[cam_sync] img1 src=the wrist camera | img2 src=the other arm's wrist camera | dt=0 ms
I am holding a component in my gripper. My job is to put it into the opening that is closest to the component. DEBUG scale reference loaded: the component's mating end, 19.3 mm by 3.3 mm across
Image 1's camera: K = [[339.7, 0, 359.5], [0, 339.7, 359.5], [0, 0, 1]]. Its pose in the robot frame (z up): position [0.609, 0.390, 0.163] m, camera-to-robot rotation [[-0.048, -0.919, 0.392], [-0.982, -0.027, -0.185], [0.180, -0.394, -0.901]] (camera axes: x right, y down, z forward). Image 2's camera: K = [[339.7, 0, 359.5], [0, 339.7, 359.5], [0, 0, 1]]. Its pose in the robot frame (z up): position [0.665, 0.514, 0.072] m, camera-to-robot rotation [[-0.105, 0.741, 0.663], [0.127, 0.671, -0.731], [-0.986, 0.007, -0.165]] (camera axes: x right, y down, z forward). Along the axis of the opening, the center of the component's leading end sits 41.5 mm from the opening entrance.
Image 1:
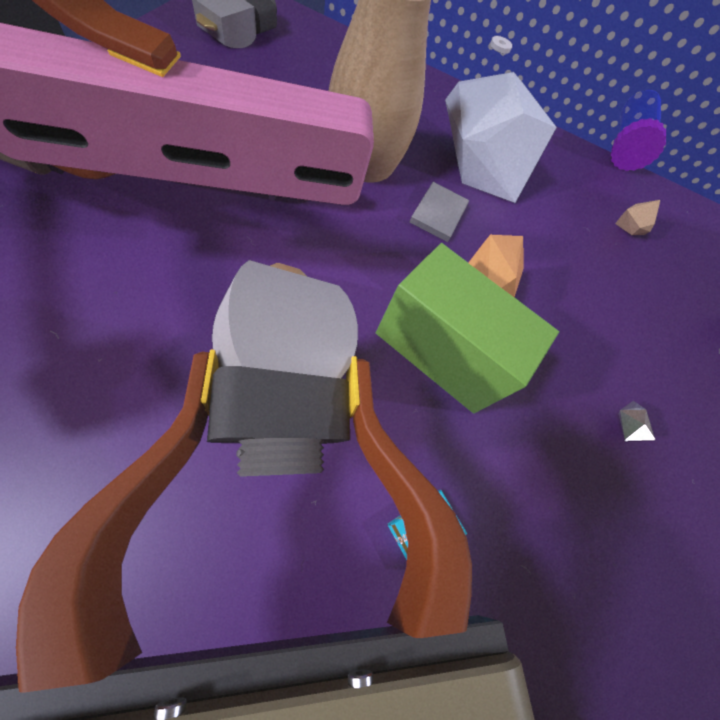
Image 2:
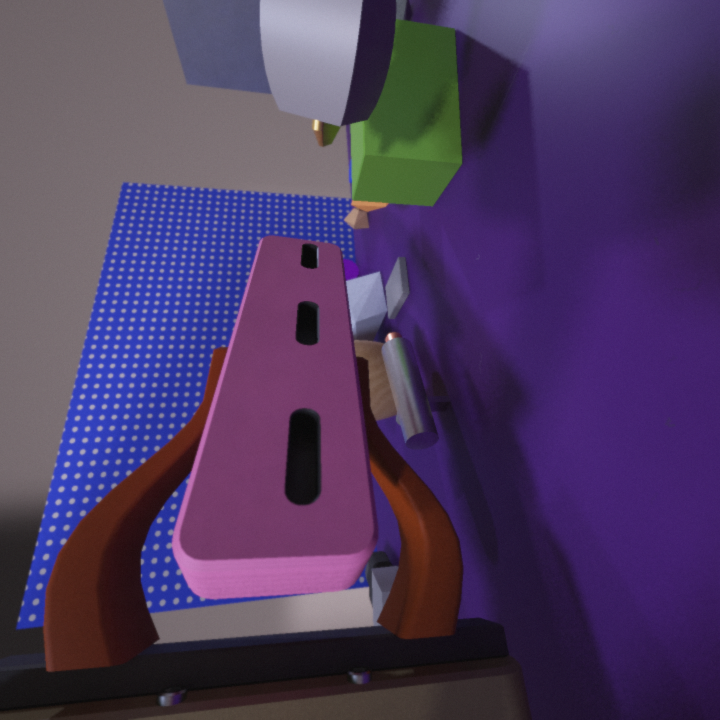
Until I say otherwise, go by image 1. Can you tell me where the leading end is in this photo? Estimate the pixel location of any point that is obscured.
[288, 267]
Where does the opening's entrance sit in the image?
[324, 176]
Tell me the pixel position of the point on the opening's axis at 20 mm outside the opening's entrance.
[324, 218]
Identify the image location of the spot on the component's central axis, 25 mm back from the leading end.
[286, 333]
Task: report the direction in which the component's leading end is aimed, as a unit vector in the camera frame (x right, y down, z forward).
[-0.04, -0.95, 0.31]
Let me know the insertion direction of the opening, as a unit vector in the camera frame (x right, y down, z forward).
[-0.03, -0.95, 0.32]
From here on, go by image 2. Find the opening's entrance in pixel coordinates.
[309, 255]
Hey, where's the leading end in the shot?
[325, 144]
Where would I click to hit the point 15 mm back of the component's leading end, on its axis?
[332, 81]
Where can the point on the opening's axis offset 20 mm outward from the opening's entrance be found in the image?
[314, 204]
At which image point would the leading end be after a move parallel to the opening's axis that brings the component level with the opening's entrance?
[313, 270]
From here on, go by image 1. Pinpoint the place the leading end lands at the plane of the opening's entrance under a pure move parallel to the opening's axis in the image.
[292, 174]
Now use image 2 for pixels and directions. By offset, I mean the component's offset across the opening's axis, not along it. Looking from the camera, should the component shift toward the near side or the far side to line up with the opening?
Far side
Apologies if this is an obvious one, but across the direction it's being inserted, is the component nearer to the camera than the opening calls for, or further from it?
nearer
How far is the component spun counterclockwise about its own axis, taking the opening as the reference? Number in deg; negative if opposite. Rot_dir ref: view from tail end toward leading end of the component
-20
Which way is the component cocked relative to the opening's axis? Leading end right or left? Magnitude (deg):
1 degree left
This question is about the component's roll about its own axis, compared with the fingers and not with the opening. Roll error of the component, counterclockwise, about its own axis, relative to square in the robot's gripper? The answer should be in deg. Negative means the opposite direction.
-20
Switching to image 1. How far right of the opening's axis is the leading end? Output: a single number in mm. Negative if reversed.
-12.3
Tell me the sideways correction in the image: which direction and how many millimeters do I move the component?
Right, 12.3 mm
